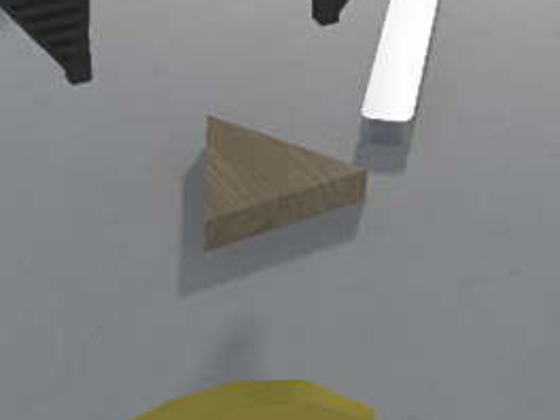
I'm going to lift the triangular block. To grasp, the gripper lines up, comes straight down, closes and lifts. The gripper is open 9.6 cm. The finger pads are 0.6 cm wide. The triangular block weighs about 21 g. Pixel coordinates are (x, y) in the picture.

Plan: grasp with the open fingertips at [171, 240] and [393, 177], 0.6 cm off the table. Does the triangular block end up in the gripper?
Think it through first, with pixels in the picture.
Way in: clear.
The fingers overlap it by 0.9 cm from their tips.
Width at the pads: 7.0 cm
Once gripped, the pads press on it about 10° from head-on.
Weight: about 21 g
Center of mass: [259, 181], 2.2 cm horizontally from the middle of where it's gripped
The pads can hold that.
Answer: Yes.
